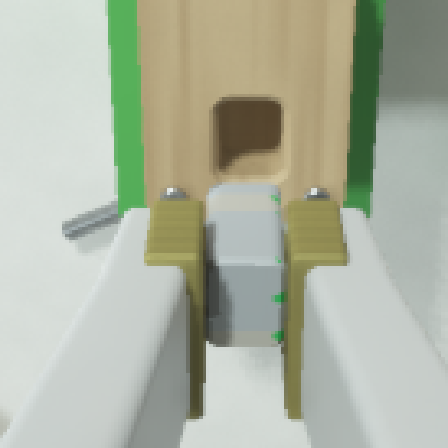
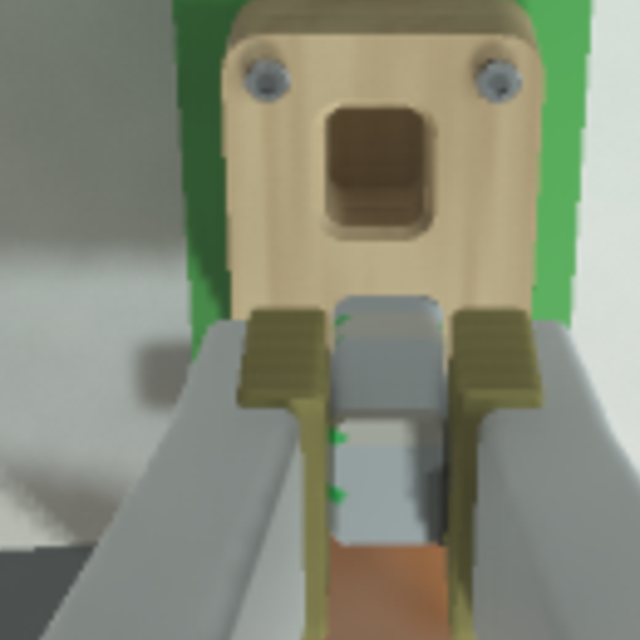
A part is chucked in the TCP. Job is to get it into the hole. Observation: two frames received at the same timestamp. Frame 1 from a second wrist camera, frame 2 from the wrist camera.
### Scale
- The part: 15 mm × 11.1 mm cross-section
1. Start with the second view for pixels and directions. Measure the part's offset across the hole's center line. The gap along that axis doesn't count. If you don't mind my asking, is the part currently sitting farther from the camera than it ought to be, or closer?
farther
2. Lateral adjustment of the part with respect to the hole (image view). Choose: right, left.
Left
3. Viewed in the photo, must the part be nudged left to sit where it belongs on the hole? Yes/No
Yes
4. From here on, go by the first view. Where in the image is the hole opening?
[250, 142]
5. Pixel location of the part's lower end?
[244, 222]
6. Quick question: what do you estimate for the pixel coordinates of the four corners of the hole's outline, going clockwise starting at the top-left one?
[217, 102], [284, 102], [282, 180], [217, 180]
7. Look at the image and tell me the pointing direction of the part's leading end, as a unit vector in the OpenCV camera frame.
[0.00, -0.44, 0.90]
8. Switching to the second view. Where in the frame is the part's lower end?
[387, 355]
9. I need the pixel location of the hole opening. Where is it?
[374, 172]
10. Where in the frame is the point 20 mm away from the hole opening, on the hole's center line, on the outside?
[374, 247]
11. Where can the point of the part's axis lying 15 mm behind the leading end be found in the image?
[388, 438]
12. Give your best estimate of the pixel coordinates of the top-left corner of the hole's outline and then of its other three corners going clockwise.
[323, 110], [426, 110], [424, 231], [324, 231]
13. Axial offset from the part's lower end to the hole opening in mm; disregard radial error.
36 mm
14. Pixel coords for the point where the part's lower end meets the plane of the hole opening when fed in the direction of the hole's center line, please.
[385, 201]
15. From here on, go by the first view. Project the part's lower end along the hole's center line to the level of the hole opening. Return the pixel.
[243, 122]
